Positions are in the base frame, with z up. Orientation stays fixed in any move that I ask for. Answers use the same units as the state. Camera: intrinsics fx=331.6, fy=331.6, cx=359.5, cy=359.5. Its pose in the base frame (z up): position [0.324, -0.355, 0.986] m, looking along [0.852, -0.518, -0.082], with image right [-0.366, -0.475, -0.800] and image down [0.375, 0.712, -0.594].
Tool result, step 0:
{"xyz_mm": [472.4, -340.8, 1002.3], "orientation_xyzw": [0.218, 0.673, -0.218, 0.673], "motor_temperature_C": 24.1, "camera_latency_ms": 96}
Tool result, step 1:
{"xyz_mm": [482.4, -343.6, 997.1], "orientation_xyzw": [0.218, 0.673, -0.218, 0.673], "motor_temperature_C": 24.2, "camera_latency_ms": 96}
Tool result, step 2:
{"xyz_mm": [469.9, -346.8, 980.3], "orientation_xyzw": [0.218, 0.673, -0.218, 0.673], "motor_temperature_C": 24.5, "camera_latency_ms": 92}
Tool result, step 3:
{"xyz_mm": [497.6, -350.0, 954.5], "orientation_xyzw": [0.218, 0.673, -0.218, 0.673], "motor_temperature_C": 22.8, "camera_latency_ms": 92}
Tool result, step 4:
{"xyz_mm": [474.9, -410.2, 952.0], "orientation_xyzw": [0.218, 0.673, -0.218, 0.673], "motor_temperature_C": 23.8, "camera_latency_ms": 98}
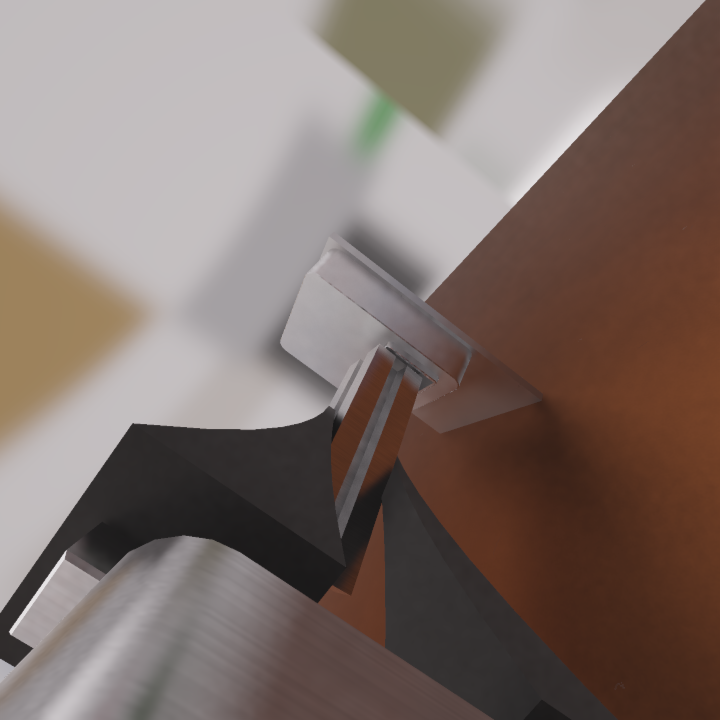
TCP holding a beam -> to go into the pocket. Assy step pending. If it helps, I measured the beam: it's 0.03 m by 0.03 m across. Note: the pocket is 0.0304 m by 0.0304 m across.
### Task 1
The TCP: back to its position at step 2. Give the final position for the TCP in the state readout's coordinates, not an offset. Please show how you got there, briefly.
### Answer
Now at [474.9, -410.2, 952.0]
Move by [-5.0, 63.4, 28.3]
x: 474.9 - 5.0 = 469.9
y: -410.2 + 63.4 = -346.8
z: 952.0 + 28.3 = 980.3
Answer: [469.9, -346.8, 980.3]
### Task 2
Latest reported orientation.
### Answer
[0.218, 0.673, -0.218, 0.673]
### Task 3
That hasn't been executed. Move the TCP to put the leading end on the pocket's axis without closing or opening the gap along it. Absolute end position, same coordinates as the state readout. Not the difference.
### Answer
[475.6, -410.2, 944.5]
